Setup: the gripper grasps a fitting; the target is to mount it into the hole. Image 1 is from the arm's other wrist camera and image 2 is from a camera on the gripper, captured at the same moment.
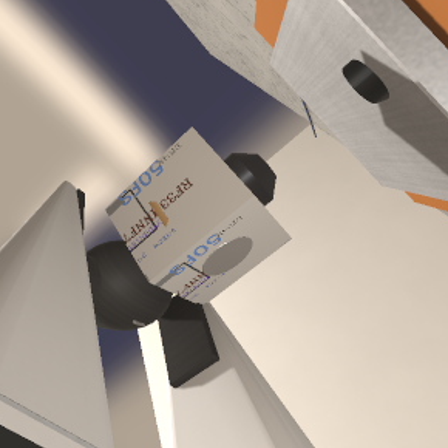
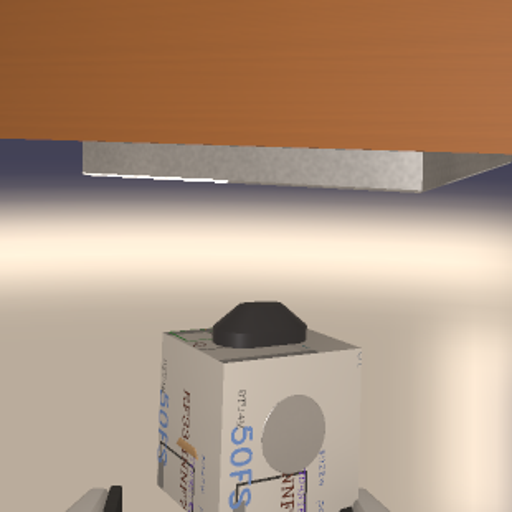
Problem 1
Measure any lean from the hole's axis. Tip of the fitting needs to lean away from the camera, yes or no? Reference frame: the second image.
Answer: No

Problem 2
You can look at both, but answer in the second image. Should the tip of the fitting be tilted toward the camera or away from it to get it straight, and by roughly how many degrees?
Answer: Toward the camera, 2°

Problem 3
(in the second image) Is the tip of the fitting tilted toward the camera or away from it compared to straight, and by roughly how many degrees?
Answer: Away from the camera, 2°

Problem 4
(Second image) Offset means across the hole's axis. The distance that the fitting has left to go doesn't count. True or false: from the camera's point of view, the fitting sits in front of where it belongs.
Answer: False

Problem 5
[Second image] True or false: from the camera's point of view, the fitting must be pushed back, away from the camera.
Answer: False

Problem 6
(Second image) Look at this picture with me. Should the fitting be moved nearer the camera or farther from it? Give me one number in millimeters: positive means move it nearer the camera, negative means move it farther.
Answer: +1.4 mm

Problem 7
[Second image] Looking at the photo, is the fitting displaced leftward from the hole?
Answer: No
